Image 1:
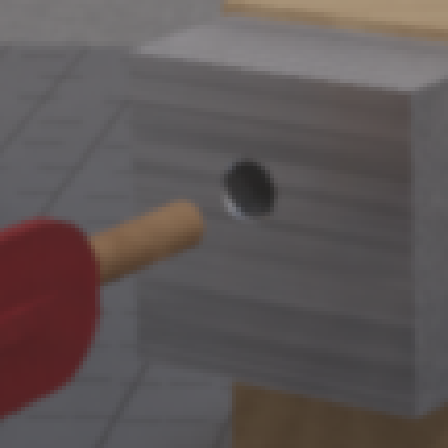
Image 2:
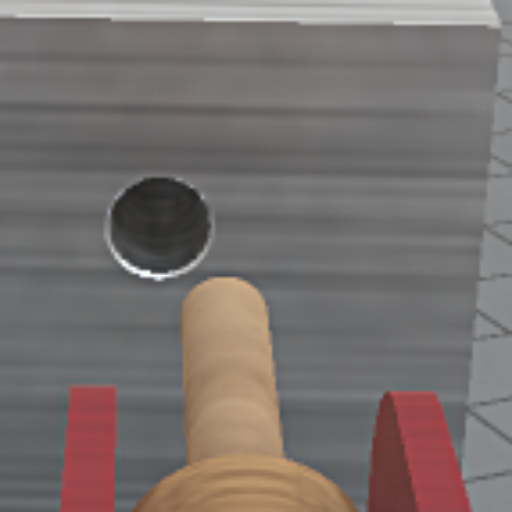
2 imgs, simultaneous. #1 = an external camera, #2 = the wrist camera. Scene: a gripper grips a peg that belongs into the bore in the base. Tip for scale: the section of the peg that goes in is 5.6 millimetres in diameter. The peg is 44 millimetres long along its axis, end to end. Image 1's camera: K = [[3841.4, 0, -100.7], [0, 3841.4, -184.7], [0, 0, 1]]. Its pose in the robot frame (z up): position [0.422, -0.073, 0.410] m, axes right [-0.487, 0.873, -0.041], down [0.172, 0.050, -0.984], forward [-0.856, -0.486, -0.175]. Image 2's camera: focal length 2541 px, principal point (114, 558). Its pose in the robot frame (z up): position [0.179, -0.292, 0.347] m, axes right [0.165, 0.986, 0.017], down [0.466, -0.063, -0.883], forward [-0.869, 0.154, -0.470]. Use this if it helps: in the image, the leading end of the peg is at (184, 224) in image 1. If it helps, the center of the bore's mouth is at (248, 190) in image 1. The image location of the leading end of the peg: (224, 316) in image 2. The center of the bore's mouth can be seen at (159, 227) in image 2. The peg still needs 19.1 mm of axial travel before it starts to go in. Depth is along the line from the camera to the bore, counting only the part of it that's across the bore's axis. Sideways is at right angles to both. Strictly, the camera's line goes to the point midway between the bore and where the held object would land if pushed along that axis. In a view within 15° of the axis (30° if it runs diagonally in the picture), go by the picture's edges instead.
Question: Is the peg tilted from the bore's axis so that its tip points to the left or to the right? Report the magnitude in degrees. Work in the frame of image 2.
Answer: 0°

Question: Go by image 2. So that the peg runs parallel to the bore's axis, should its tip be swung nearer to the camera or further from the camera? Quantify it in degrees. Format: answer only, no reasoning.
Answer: 0°

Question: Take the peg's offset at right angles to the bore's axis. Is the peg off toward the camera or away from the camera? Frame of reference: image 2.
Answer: toward the camera

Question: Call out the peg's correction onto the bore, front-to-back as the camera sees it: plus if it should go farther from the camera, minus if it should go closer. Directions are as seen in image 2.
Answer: +0.8 mm

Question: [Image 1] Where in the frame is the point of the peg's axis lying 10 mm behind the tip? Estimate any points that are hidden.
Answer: (134, 245)

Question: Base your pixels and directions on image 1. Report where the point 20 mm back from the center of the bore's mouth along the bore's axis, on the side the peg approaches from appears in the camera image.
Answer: (152, 230)

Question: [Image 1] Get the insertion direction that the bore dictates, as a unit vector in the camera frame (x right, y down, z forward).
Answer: [0.63, -0.16, 0.76]

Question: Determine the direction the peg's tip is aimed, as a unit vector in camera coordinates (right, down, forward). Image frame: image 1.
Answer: [0.63, -0.16, 0.76]

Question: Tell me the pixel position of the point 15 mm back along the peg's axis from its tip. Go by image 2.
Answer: (231, 413)

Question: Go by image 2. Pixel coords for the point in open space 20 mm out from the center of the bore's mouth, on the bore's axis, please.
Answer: (161, 336)

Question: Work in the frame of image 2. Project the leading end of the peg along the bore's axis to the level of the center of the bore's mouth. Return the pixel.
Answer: (215, 214)

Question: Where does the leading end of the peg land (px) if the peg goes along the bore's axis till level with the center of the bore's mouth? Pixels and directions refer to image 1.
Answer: (276, 186)

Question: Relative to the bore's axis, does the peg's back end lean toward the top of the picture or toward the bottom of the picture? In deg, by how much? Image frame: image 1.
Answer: 0°
